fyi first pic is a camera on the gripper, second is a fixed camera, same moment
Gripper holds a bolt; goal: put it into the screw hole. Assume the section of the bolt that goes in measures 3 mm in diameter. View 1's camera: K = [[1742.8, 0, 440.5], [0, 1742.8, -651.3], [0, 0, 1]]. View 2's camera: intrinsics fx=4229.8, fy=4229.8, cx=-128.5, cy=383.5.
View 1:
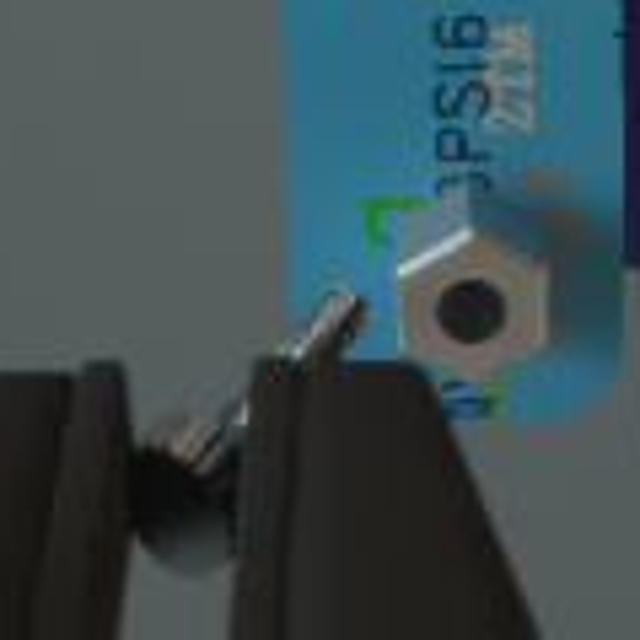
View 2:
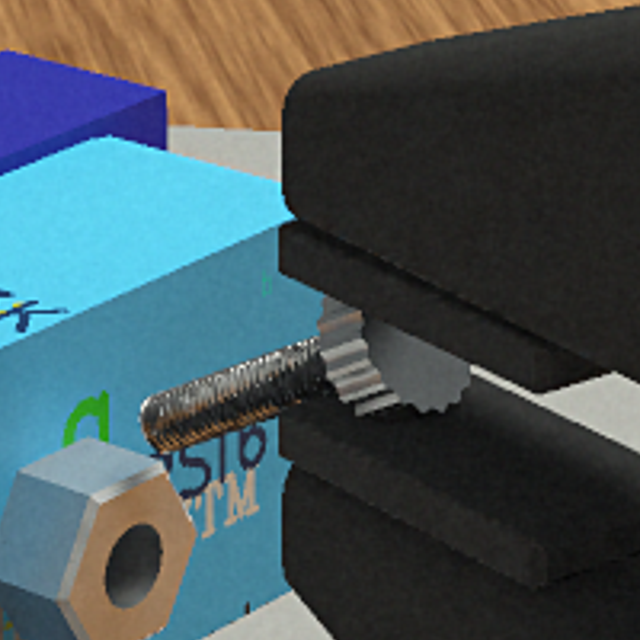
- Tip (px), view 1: (349, 307)
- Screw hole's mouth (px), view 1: (471, 311)
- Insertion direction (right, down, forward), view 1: [-0.01, -0.15, 0.99]
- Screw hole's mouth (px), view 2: (133, 566)
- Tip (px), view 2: (160, 424)
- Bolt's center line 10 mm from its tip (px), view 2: (306, 373)
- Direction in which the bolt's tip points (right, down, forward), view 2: [-0.61, 0.24, 0.75]
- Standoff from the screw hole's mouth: 1 mm
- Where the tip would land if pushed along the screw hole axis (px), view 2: (147, 420)
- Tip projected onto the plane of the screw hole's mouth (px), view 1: (350, 297)

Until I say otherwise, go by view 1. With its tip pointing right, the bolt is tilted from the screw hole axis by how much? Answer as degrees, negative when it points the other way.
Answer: 29

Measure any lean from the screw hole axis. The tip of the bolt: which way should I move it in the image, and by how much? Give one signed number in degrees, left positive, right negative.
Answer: 29°

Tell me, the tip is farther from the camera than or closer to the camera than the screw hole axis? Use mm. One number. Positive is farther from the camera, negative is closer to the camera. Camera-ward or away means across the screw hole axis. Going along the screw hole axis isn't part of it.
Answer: -1
